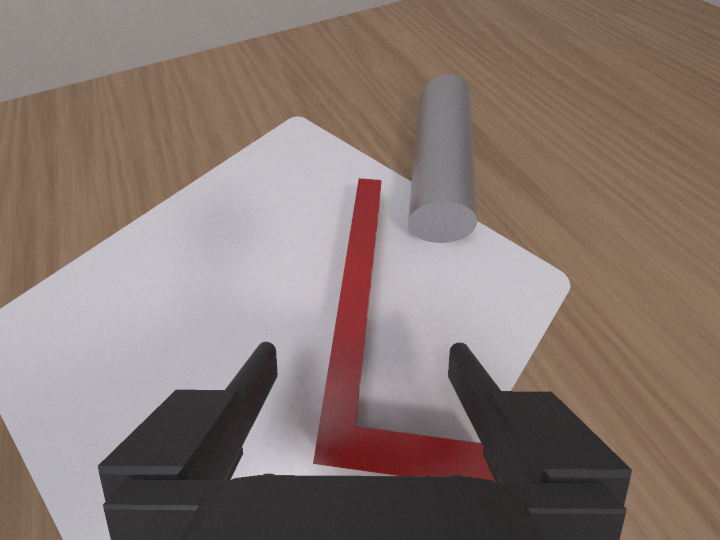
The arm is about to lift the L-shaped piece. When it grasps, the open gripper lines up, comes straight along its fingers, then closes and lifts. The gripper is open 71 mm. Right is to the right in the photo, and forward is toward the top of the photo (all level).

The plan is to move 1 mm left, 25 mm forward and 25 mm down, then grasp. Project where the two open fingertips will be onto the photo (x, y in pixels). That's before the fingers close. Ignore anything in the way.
(293, 321) and (426, 322)

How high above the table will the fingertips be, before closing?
16 mm

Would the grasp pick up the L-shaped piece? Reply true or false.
true
